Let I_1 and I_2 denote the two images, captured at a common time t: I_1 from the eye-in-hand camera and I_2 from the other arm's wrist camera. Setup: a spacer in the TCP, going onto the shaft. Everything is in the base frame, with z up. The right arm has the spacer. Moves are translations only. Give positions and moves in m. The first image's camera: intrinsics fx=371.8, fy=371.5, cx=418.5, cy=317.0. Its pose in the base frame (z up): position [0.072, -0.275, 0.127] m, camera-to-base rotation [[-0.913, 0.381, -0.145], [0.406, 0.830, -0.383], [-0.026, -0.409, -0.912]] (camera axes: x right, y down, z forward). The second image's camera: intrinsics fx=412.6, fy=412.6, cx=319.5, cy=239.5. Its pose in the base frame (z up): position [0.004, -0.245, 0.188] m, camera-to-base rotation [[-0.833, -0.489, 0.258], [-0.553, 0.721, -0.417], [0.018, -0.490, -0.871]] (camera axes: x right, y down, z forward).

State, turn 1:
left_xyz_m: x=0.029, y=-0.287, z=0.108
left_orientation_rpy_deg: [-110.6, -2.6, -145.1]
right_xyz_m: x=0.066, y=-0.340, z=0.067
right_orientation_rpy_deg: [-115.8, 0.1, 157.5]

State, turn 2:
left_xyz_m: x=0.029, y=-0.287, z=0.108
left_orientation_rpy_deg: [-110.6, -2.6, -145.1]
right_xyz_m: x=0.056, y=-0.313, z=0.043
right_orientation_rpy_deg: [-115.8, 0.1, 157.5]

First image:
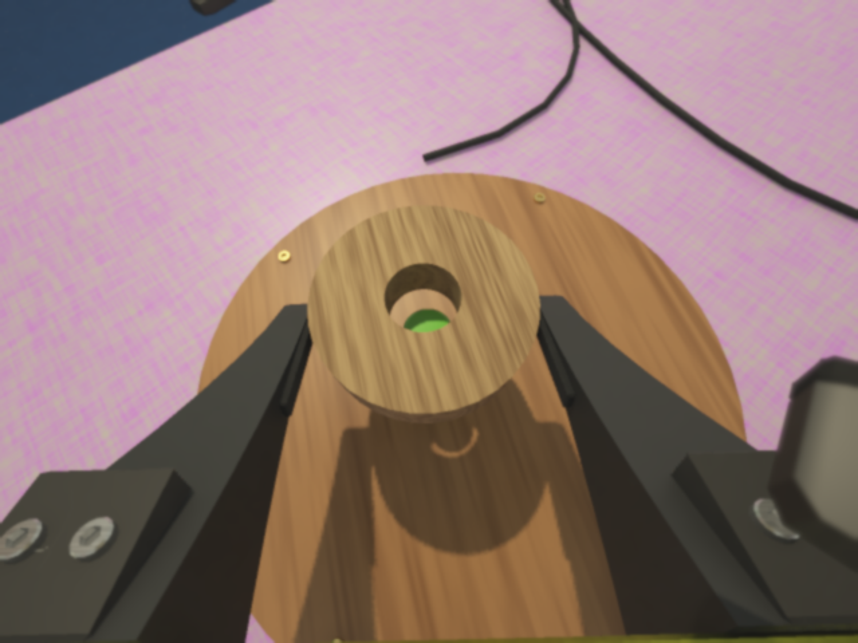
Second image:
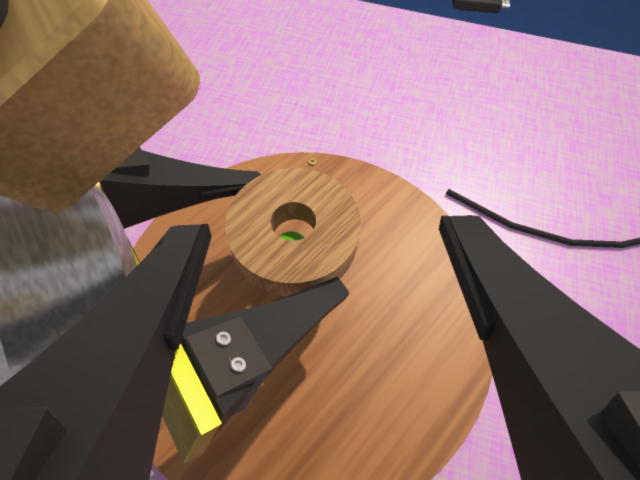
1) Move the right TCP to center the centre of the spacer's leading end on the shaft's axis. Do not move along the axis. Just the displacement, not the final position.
x=0.000, y=0.003, z=0.000
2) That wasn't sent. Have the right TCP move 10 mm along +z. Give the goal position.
x=0.056, y=-0.313, z=0.053
